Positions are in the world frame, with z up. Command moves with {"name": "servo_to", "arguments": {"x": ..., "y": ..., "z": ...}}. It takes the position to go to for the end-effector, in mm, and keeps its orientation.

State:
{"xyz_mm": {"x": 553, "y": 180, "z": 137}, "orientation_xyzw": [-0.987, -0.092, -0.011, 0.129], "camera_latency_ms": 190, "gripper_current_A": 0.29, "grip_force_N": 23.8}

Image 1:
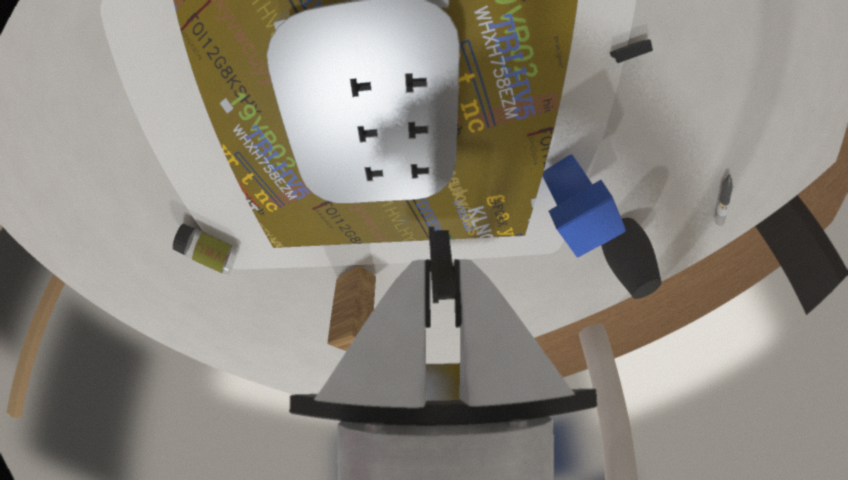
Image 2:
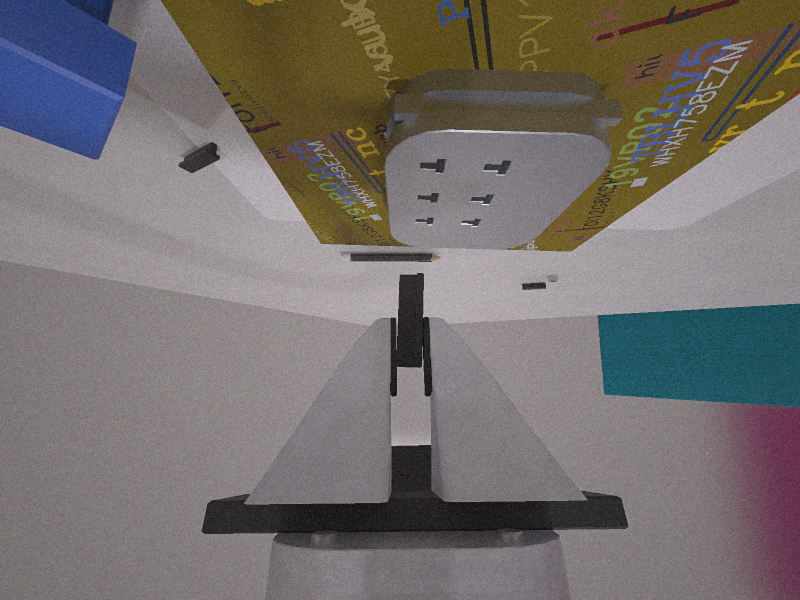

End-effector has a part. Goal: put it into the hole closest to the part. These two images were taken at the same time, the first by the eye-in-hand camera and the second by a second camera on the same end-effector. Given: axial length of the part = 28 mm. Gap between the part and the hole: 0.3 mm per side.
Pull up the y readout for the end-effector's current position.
180 mm

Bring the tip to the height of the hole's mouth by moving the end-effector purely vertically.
{"name": "servo_to", "arguments": {"x": 553, "y": 180, "z": 99}}

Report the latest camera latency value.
190 ms

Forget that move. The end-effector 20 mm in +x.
{"name": "servo_to", "arguments": {"x": 573, "y": 180, "z": 137}}
